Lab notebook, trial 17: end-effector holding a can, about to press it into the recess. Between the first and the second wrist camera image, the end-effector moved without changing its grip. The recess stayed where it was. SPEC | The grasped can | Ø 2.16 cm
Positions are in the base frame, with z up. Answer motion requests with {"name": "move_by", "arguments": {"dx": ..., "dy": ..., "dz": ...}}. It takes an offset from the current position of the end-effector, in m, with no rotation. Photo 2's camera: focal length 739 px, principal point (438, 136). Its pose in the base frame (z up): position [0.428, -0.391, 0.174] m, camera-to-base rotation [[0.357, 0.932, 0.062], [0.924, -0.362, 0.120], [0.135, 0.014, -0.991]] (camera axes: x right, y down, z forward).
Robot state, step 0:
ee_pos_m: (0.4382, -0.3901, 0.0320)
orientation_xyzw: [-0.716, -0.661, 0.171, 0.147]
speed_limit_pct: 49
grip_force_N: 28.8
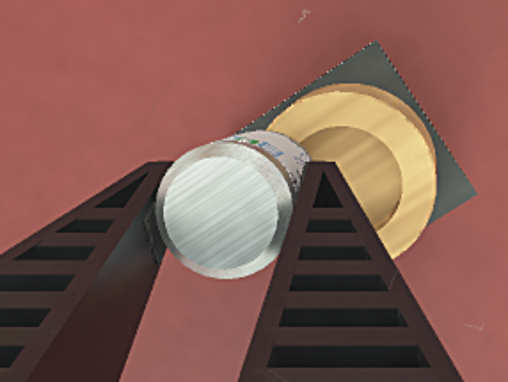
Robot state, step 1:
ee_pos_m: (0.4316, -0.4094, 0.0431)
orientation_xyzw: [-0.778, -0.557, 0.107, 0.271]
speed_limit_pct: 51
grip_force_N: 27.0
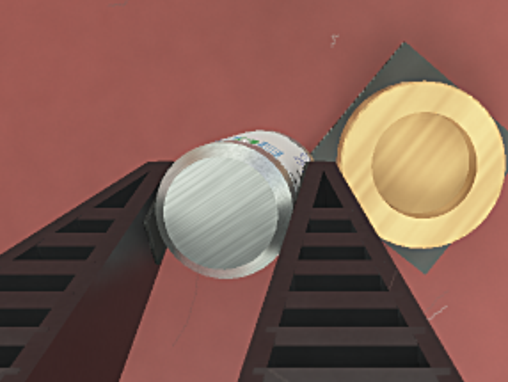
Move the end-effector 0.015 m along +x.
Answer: {"name": "move_by", "arguments": {"dx": 0.0150, "dy": 0.0000, "dz": 0.0000}}
